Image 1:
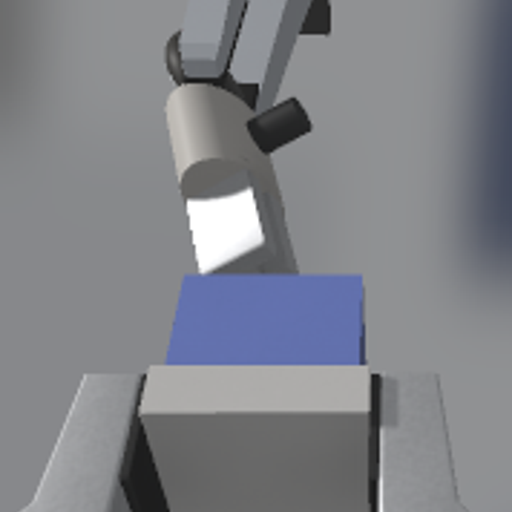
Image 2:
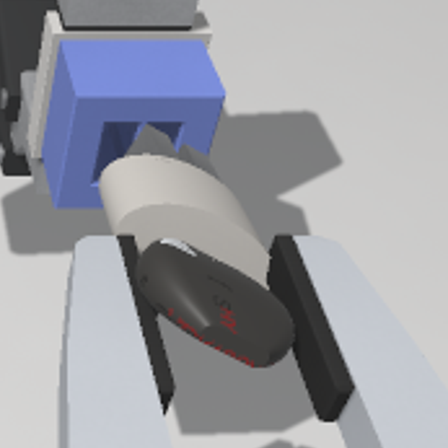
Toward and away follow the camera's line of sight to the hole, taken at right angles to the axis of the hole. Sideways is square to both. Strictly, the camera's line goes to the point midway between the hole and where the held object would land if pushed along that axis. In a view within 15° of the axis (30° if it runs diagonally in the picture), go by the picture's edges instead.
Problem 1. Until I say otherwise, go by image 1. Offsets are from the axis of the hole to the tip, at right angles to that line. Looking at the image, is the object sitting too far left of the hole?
Yes

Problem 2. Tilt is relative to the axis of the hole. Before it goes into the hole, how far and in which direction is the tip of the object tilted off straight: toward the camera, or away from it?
3° away from the camera

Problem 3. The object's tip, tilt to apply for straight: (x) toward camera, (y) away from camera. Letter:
x

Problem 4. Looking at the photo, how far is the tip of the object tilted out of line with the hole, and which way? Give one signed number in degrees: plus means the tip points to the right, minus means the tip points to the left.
17°
